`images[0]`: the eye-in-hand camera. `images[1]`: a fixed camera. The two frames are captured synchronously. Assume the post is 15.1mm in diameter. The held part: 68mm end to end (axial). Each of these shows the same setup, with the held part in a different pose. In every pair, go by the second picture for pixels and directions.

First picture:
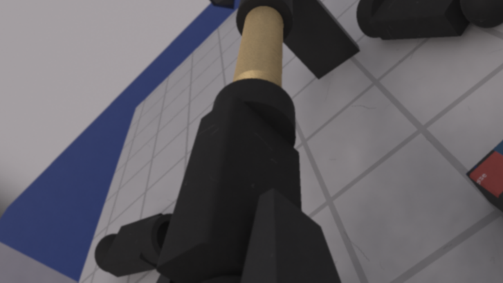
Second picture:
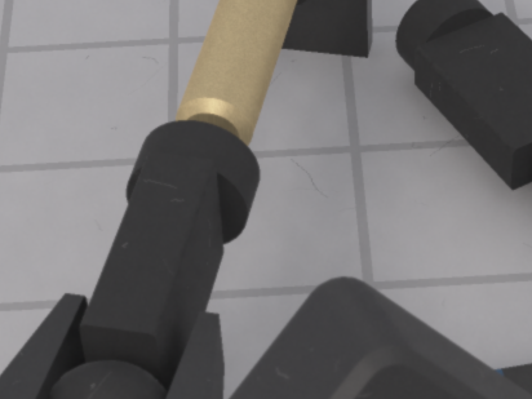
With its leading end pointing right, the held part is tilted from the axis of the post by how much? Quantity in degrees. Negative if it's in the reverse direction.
0
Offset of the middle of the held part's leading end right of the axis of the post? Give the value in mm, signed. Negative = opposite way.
0.0
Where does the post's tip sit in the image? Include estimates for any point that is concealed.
(211, 134)
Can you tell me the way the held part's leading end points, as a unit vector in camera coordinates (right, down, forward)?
[0.20, -0.69, 0.70]

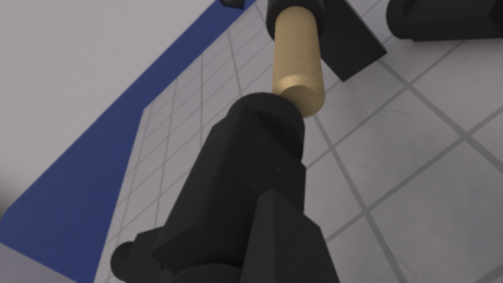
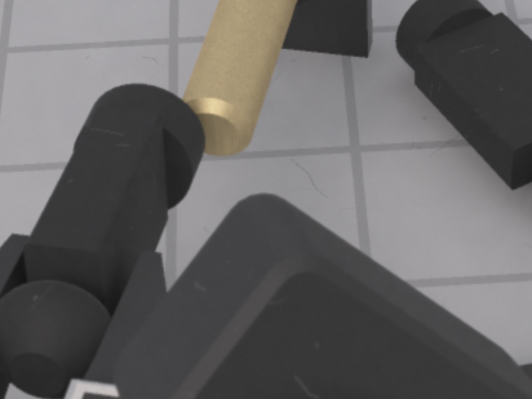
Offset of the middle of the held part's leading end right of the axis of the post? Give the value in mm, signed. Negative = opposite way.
-11.5
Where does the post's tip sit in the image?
(211, 134)
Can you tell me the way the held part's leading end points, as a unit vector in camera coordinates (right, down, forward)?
[0.18, -0.58, 0.80]
